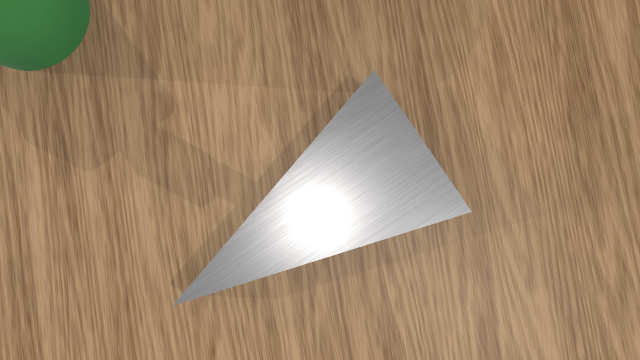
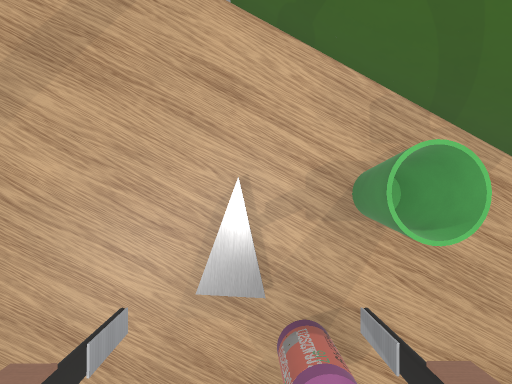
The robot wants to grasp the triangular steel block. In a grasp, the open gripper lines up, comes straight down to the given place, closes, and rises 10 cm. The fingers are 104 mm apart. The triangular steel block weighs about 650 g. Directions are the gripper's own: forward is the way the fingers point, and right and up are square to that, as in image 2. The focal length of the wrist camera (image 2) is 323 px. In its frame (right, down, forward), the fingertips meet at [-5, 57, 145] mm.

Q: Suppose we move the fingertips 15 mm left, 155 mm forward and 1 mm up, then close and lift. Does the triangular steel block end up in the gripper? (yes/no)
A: yes

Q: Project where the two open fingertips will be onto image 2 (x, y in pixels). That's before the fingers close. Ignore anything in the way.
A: [173, 254] and [286, 254]

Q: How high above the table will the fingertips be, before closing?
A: 18 mm

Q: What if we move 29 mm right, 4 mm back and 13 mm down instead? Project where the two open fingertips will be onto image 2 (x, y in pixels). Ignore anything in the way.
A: [191, 355] and [428, 353]

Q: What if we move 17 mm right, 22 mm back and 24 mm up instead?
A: [153, 278] and [424, 278]
